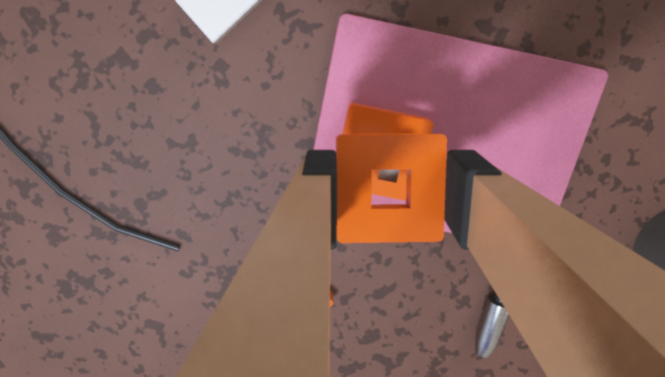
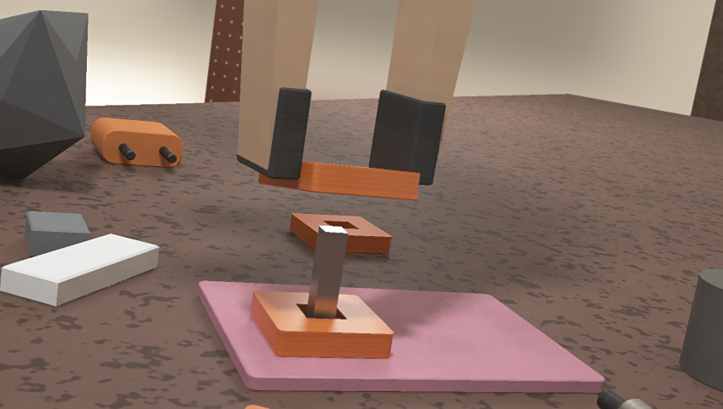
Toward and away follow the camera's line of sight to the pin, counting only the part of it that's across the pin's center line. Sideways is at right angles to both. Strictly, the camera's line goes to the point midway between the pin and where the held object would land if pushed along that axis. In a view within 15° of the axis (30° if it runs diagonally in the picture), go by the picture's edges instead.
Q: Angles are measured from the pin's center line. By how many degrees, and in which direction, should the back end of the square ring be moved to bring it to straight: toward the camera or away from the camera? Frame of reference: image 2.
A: 9°, toward the camera

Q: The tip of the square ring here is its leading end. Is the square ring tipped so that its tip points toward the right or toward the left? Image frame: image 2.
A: Its tip points toward the right.

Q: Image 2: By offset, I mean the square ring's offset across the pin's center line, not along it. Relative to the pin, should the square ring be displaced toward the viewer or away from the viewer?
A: Away from the viewer

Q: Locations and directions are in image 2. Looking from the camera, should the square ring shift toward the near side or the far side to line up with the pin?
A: Far side

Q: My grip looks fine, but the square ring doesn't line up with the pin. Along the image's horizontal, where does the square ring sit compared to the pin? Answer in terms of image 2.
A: To the left of it.
